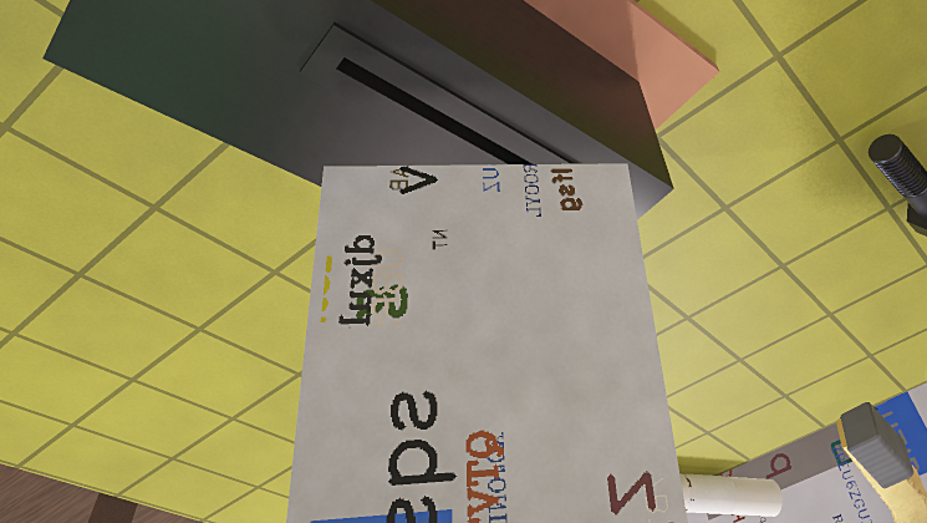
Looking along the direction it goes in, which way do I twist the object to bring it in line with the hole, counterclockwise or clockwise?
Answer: Twist it 34.9° clockwise.

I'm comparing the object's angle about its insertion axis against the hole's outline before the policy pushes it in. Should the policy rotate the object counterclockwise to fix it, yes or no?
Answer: No.

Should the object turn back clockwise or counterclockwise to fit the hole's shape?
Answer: clockwise

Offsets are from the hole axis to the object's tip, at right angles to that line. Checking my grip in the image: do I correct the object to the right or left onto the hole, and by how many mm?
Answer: Left, 2 mm

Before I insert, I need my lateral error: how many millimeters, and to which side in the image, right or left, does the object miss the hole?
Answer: 2 mm, right

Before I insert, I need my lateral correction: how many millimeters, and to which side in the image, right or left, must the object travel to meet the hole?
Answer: 2 mm, left

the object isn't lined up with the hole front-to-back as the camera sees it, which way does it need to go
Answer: back, away from the camera

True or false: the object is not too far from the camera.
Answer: True

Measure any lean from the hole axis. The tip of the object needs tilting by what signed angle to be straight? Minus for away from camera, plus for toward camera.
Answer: -16.2°

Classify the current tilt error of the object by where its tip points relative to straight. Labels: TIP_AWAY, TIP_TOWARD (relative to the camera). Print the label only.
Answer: TIP_TOWARD
